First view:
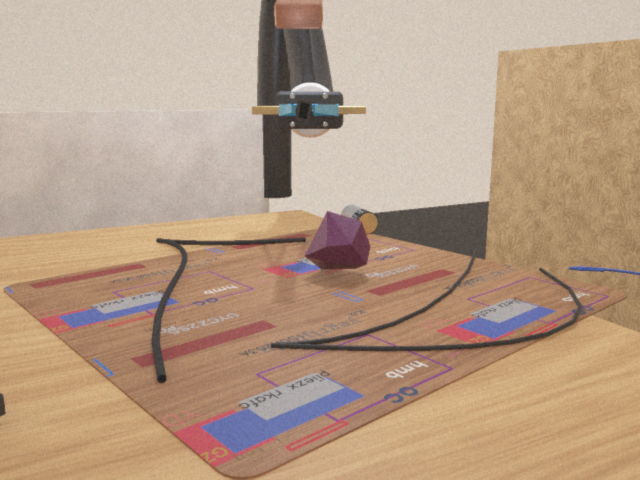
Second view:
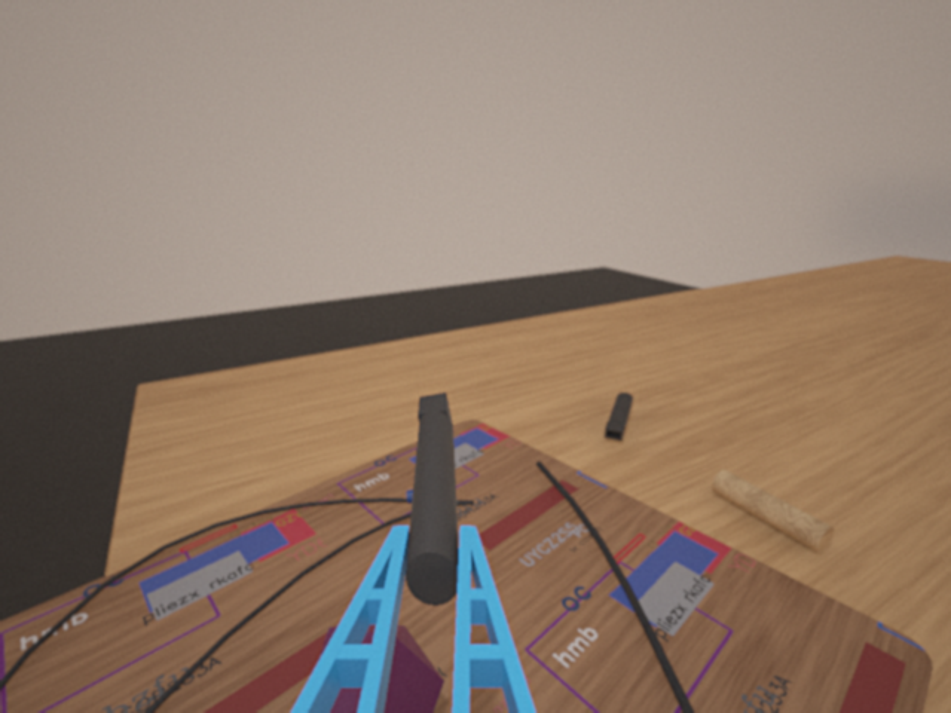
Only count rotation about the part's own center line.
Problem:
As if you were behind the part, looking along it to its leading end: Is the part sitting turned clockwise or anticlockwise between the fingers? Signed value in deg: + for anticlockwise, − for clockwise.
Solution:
9
